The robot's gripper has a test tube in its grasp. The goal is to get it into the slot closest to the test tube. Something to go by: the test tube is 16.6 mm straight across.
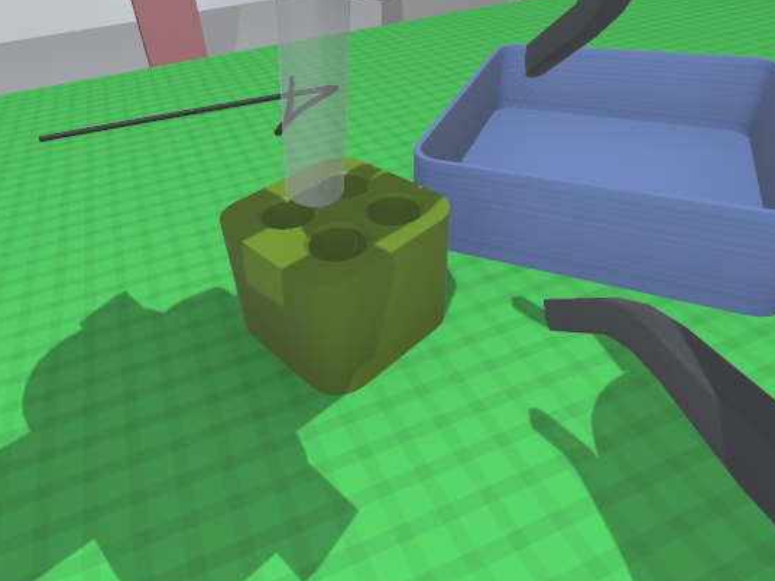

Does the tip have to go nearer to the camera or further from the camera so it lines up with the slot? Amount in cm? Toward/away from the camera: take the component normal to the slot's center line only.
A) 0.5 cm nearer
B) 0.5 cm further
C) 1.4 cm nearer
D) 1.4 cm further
A
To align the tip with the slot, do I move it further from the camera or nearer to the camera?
nearer
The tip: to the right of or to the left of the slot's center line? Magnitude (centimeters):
left, 0.5 cm
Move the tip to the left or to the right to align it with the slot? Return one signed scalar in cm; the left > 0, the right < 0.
-0.5
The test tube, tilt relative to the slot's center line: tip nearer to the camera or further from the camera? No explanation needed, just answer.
further
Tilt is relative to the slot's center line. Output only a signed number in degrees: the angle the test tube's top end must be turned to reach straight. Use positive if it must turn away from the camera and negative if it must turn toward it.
7
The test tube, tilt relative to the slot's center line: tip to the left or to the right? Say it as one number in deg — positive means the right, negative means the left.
-5
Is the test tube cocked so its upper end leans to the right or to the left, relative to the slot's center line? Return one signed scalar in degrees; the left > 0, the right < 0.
-5
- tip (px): (314, 191)
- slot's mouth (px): (337, 240)
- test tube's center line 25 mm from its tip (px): (314, 113)
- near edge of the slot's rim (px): (339, 258)
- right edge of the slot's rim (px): (366, 237)
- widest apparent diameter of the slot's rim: 60 px
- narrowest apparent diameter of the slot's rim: 34 px
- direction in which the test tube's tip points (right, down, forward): [-0.03, 0.74, 0.67]
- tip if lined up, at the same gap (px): (333, 198)
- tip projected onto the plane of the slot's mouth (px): (319, 233)
